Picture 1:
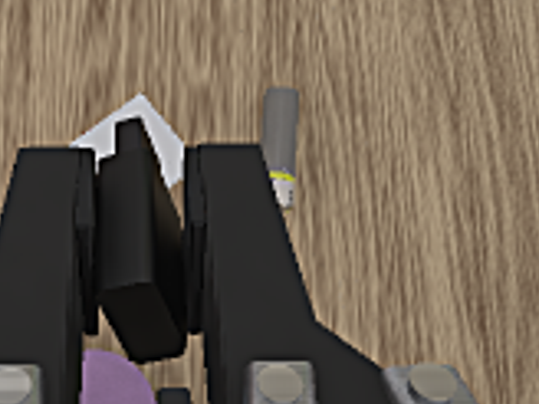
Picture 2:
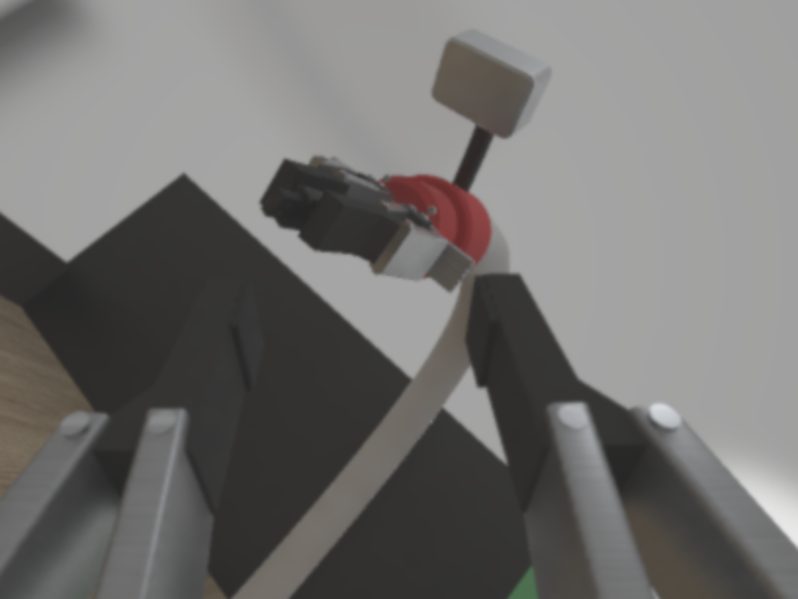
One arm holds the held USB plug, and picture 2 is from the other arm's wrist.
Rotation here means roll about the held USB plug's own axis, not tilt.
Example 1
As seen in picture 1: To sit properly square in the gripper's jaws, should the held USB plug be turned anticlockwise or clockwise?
clockwise
